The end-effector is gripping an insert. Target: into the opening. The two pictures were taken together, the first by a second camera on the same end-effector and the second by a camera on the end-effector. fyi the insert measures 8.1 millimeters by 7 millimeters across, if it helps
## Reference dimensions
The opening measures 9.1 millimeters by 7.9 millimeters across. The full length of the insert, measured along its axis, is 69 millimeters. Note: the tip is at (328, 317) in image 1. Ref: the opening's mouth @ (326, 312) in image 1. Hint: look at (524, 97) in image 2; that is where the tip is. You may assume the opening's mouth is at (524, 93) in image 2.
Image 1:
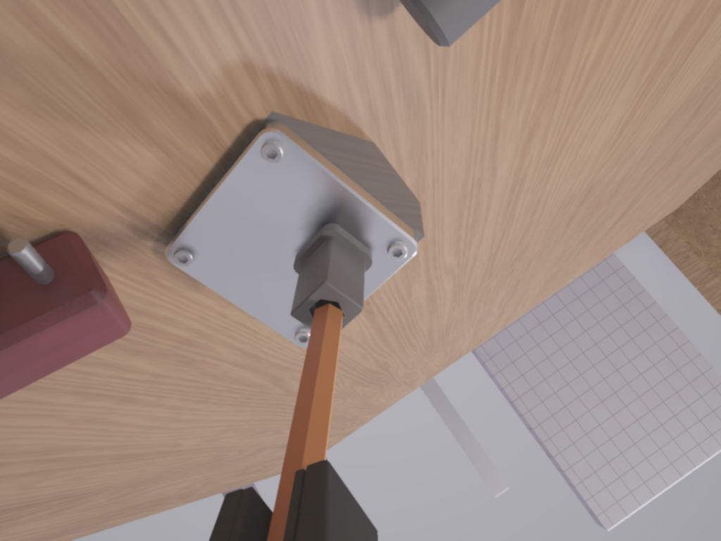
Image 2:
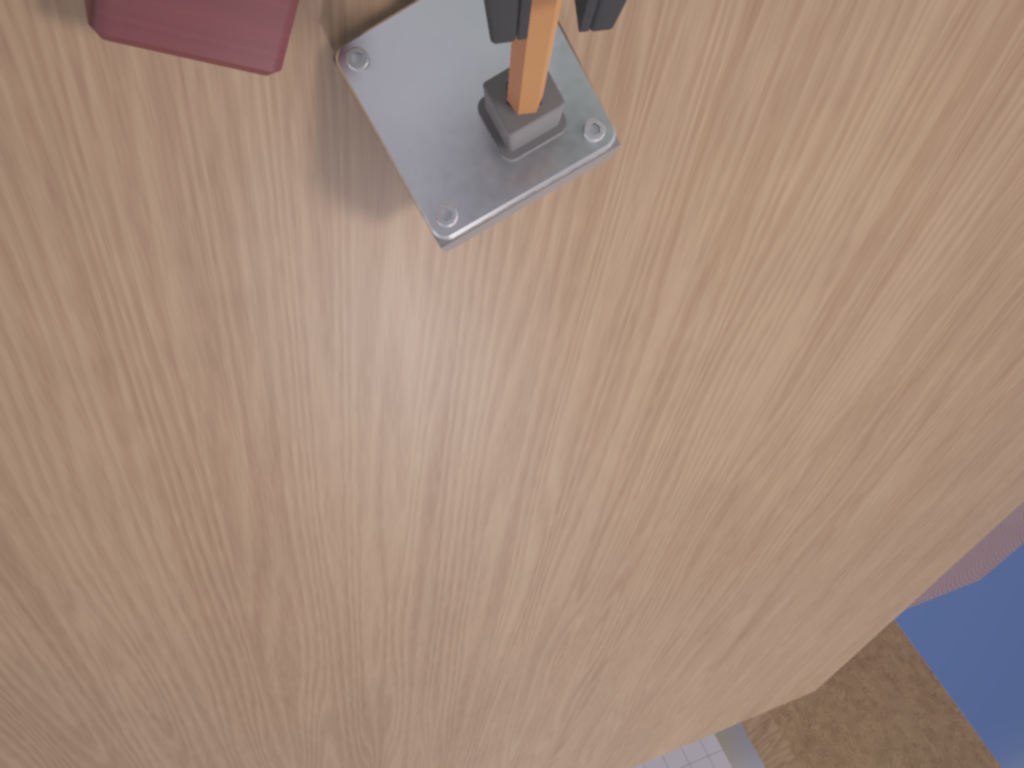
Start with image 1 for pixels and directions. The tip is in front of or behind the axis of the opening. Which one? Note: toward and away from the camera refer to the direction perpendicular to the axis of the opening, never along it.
Behind
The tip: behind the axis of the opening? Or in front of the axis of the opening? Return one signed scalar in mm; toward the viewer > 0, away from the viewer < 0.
-0.9
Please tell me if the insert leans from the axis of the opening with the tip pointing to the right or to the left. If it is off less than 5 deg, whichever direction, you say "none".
none
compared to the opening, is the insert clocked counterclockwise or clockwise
clockwise
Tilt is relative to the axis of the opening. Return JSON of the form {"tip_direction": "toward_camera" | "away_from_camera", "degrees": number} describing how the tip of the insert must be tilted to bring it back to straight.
{"tip_direction": "toward_camera", "degrees": 6}
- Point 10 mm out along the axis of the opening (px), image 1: (323, 338)
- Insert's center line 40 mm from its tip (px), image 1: (310, 427)
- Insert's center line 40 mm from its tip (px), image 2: (535, 19)
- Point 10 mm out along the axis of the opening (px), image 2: (524, 82)
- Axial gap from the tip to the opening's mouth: 0.6 mm
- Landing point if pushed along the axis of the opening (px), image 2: (524, 98)
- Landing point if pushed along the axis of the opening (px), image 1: (328, 315)
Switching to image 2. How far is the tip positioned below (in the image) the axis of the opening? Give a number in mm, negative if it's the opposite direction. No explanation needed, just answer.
1.1
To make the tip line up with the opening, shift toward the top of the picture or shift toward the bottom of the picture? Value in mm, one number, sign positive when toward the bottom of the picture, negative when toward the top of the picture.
-1.1
